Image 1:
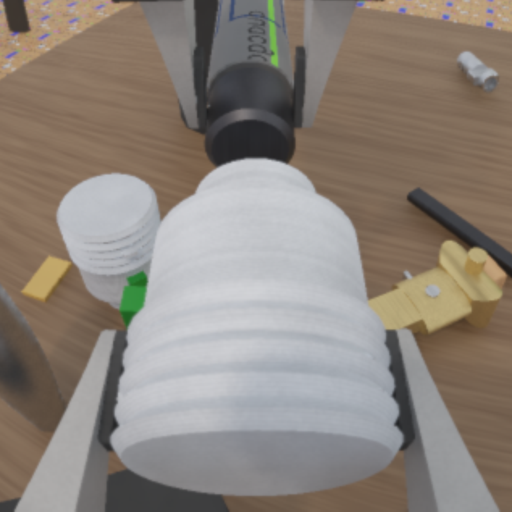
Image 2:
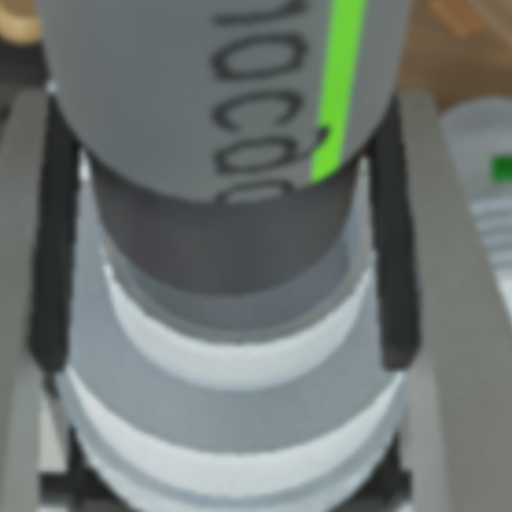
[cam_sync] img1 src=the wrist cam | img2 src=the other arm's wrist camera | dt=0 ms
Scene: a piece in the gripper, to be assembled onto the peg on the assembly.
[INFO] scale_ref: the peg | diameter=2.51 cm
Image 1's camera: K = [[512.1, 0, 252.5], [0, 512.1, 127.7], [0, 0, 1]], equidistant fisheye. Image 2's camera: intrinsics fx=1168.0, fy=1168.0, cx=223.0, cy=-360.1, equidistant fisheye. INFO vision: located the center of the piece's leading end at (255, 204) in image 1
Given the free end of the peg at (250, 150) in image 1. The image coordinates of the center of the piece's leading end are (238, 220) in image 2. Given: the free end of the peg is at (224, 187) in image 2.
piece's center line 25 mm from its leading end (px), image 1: (256, 285)
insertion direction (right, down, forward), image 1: [0.00, -0.61, 0.79]
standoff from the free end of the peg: 16.3 mm
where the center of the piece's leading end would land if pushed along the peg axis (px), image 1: (255, 161)
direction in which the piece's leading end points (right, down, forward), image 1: [0.00, -0.61, 0.79]
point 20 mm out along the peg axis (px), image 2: (224, 264)
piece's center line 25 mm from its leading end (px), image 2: (236, 298)
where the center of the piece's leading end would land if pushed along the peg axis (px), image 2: (239, 152)

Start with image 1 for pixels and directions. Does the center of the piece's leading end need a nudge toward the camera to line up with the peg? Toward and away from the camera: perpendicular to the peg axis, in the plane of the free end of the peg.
yes
